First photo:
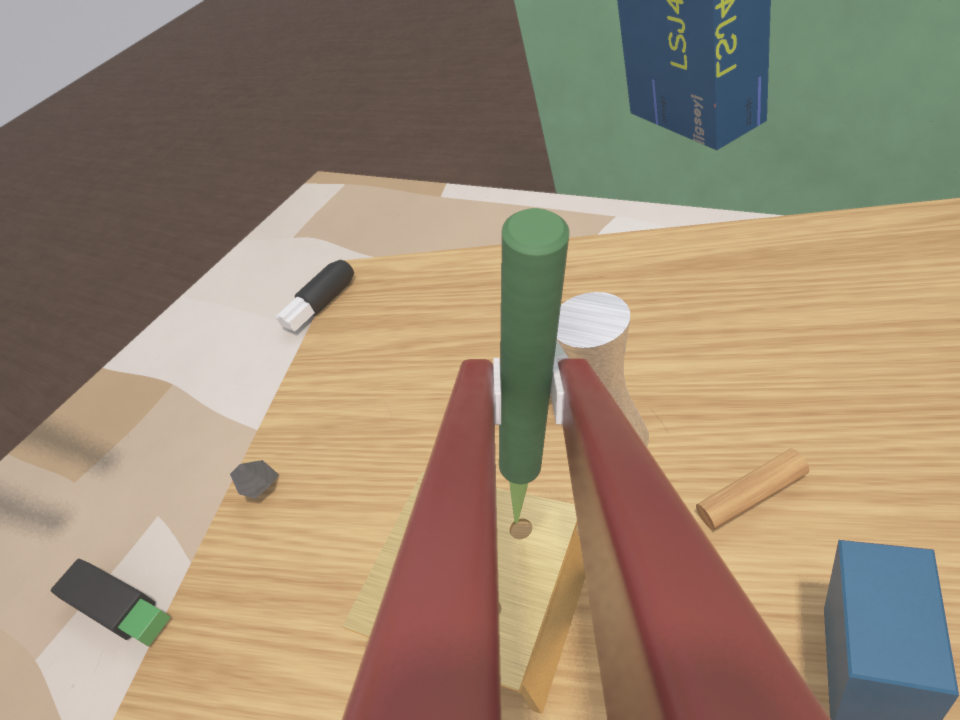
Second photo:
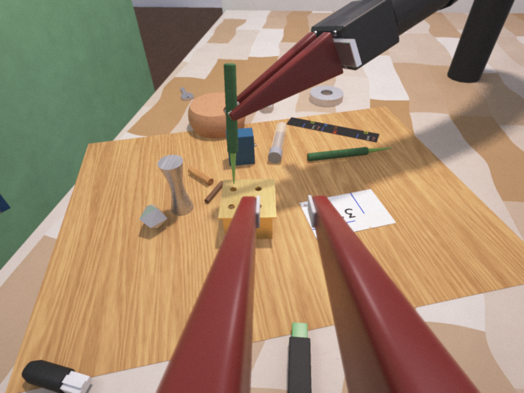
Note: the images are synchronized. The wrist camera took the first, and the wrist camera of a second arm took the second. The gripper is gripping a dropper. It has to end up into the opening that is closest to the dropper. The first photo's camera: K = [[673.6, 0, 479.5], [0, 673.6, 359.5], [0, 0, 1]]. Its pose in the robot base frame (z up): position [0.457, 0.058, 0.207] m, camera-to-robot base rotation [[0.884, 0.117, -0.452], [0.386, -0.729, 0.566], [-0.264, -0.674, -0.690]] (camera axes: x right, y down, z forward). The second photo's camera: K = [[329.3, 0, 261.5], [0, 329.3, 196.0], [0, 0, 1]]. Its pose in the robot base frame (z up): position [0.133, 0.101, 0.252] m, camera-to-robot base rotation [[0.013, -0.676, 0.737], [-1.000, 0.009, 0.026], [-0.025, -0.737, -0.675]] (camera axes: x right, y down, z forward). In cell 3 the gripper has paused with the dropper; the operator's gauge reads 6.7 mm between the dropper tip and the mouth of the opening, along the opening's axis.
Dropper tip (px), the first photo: (516, 520)
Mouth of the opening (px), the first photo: (520, 528)
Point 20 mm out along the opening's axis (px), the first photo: (504, 492)
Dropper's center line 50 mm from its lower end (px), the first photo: (522, 431)
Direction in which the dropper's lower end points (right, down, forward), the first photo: [0.02, 0.60, 0.80]
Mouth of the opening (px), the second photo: (233, 189)
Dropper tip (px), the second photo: (234, 183)
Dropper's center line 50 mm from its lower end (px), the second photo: (232, 134)
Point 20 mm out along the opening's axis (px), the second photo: (231, 173)
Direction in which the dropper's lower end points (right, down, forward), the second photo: [-0.01, 0.90, 0.44]
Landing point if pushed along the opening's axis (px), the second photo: (234, 188)
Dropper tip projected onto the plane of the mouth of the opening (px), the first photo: (521, 532)

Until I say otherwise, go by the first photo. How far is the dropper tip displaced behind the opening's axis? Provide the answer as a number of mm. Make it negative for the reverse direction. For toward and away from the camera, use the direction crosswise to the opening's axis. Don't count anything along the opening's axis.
-1.2

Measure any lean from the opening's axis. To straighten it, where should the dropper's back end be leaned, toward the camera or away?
It should be leaned away from the camera.

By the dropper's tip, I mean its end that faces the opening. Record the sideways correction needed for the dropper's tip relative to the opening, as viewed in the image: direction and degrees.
Right, 11°

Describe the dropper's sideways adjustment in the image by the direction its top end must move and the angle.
Left, 11°

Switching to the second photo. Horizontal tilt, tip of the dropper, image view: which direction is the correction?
Right

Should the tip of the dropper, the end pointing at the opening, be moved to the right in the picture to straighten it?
Yes
